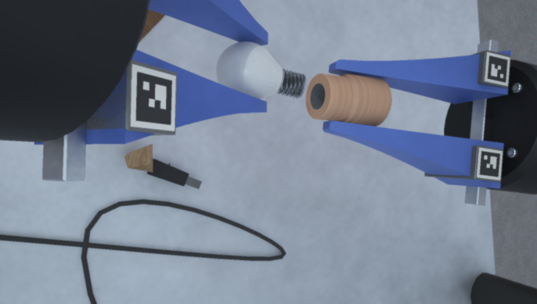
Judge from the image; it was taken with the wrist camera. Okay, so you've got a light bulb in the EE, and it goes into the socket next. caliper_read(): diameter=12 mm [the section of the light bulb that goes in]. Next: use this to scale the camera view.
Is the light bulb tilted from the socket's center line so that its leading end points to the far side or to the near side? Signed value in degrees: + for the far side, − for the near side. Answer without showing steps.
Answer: -10
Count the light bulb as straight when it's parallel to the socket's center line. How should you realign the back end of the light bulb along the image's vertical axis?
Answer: Tilt it down
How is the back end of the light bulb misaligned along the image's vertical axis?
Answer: Tilted up
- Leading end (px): (301,86)
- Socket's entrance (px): (317,96)
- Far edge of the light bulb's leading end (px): (297,86)
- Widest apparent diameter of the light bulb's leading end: 25 px
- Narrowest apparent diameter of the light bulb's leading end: 8 px
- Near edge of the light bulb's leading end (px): (305,86)
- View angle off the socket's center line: 57°
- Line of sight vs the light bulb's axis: 70°
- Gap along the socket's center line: 10 mm
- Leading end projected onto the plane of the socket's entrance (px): (318,88)
